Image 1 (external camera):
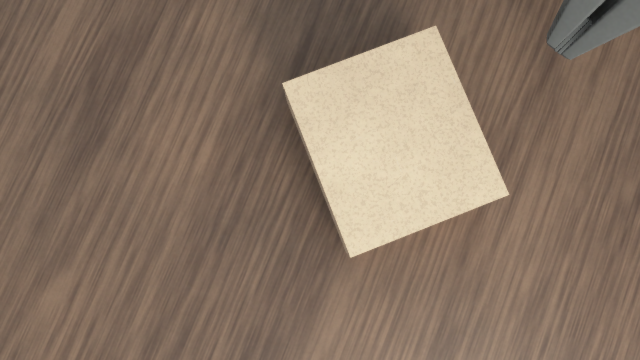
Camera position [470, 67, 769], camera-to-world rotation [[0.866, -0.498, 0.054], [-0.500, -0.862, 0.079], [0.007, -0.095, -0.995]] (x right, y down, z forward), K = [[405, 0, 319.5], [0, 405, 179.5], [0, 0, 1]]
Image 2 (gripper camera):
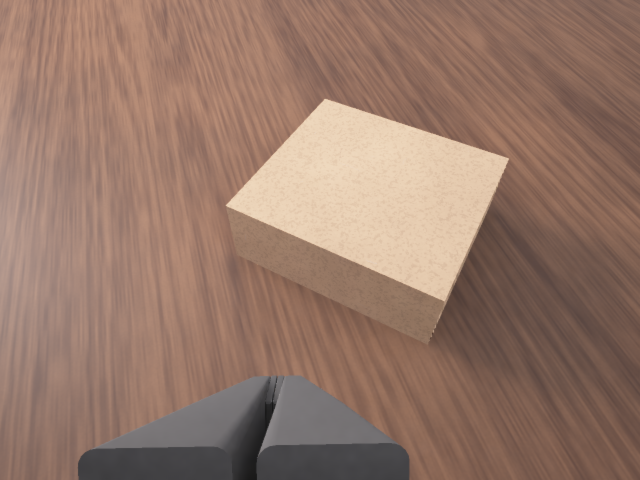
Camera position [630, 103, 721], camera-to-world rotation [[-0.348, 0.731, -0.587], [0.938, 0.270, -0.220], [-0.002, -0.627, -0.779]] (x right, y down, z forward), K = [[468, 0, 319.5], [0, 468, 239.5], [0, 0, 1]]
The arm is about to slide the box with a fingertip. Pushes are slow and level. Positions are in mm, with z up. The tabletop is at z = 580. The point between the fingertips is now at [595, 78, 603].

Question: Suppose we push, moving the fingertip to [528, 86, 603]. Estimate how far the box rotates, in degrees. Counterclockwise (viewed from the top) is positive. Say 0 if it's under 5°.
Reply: 12
